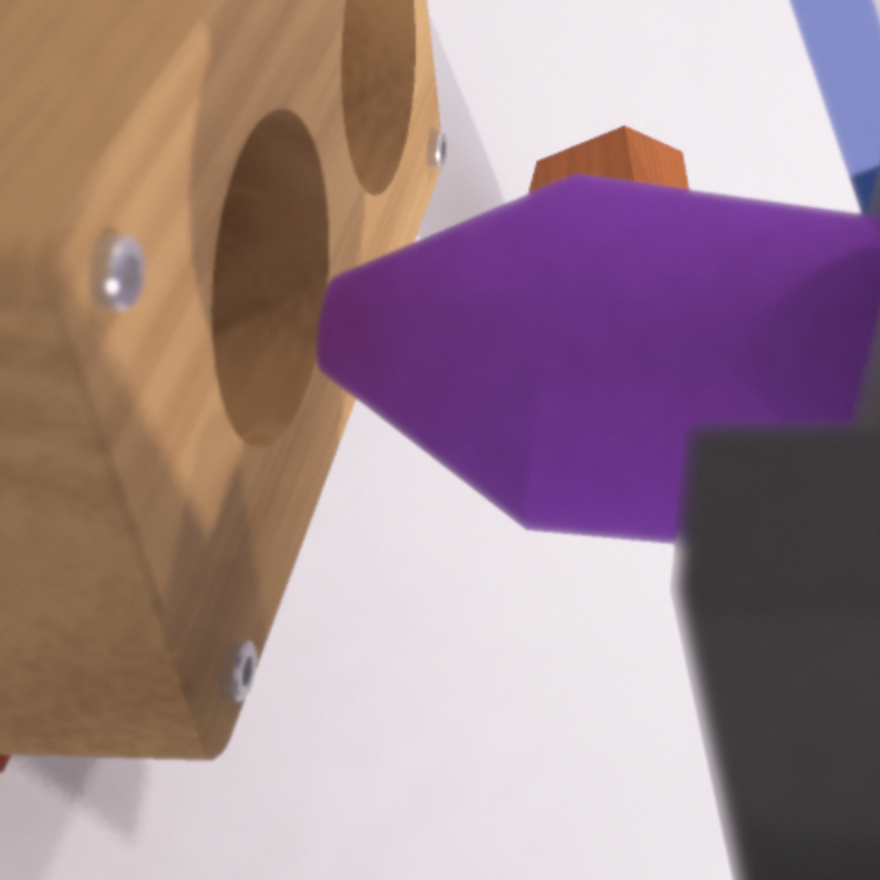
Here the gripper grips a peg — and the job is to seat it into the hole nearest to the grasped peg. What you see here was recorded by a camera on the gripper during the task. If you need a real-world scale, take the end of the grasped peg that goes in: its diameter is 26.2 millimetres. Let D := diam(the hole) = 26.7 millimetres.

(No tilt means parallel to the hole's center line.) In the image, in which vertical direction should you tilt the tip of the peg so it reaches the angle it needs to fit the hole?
Down

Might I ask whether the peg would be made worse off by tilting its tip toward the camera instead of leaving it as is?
Yes

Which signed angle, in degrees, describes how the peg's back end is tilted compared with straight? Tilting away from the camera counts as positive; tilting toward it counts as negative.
+6°

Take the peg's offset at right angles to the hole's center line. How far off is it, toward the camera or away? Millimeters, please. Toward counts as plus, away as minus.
+10.7 mm

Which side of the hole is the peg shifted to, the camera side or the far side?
The camera side, 10.7 mm.

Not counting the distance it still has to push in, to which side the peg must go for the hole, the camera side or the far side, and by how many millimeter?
To the far side, 10.7 mm.

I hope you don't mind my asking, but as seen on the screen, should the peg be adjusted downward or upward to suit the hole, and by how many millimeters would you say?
Upward, 3.2 mm
